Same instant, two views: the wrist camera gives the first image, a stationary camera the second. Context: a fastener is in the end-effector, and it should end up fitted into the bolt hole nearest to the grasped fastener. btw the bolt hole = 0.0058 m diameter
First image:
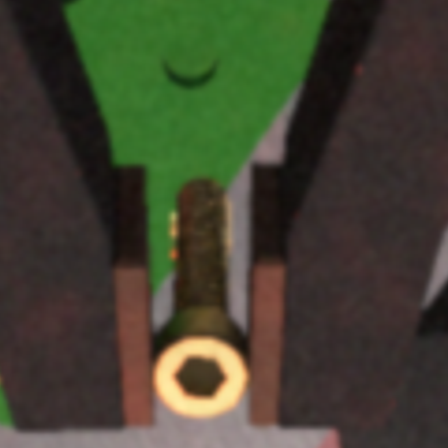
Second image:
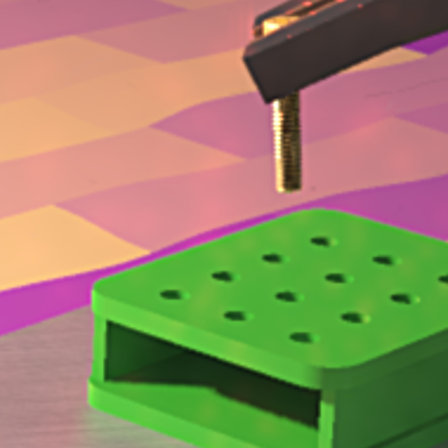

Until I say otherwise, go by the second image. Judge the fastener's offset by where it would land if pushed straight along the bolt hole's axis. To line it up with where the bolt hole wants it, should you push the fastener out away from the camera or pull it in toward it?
Push out
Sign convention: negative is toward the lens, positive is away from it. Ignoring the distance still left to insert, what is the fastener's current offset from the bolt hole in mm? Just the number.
-1
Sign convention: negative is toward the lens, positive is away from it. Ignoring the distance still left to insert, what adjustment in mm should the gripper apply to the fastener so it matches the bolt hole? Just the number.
1
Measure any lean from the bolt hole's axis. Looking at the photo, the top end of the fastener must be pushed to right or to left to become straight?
right
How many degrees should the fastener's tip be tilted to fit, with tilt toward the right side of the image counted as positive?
-5°
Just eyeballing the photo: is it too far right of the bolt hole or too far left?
It's too far left.
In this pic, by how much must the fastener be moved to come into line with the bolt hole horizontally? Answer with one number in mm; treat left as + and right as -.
-5 mm
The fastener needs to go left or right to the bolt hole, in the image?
Right
